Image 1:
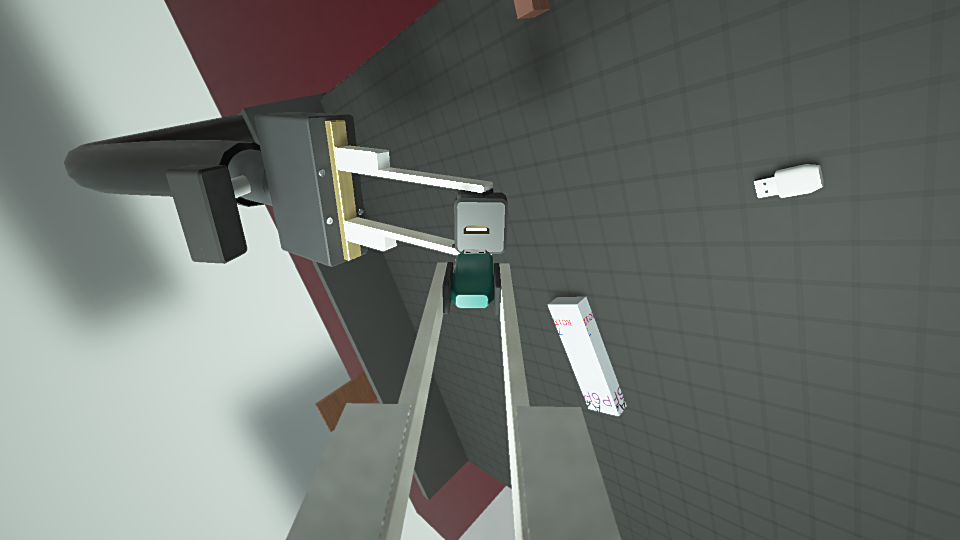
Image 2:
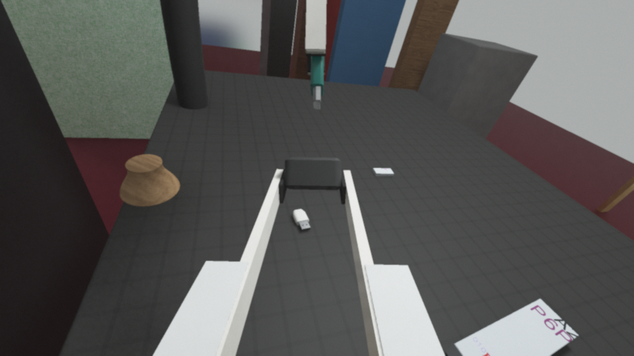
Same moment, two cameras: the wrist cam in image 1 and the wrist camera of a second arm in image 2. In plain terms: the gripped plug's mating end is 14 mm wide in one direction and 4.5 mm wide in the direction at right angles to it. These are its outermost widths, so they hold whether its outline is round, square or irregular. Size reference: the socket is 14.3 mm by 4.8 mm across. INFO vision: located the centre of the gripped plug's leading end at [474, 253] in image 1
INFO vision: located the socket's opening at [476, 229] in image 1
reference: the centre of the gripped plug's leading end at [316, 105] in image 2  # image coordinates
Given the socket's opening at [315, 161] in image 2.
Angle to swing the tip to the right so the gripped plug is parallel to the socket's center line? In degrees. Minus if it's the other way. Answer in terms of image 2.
0
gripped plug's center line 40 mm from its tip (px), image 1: [472, 292]
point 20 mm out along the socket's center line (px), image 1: [475, 242]
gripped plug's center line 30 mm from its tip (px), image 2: [317, 59]
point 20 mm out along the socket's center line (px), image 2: [316, 128]
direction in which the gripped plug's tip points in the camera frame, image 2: [-0.02, 0.99, -0.12]
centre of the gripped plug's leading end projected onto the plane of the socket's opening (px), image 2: [315, 161]
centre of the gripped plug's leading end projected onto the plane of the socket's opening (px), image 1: [476, 229]
